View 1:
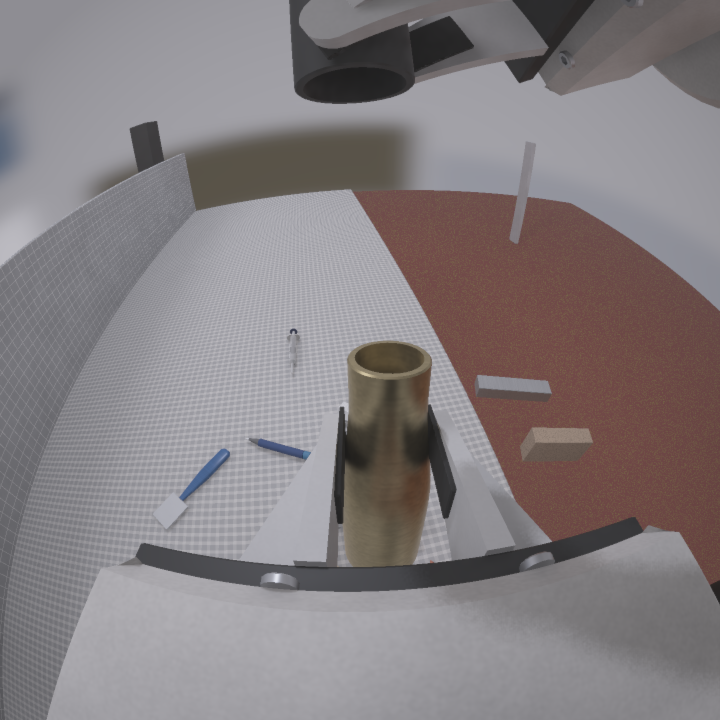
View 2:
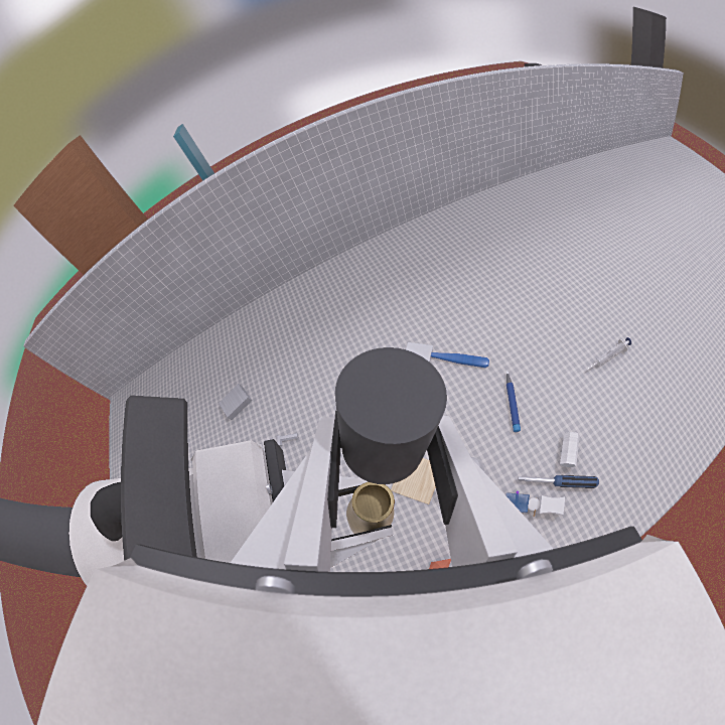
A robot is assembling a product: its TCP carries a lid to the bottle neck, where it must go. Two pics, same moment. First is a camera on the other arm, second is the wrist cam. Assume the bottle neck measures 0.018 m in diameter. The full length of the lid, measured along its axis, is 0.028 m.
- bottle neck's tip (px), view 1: (389, 356)
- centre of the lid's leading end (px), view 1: (354, 86)
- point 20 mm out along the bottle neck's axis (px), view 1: (391, 261)
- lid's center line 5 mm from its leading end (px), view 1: (352, 65)
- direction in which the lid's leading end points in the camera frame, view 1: [0.08, 0.89, 0.44]
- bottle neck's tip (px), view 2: (373, 501)
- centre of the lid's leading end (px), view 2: (383, 445)
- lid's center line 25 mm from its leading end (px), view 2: (390, 399)
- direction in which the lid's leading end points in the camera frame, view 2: [0.00, 0.59, 0.81]
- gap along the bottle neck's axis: 55 mm
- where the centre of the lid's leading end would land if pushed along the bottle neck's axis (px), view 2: (374, 486)
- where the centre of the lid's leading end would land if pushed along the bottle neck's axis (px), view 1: (360, 353)
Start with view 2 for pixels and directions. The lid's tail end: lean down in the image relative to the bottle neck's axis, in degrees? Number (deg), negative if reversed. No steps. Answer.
-3
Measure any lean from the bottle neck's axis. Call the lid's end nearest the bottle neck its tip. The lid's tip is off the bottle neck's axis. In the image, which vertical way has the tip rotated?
Down
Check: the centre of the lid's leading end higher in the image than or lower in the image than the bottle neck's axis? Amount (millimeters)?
higher, 6 mm
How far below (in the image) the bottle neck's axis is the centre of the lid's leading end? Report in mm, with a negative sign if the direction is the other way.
-6
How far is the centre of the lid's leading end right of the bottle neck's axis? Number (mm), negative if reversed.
+1
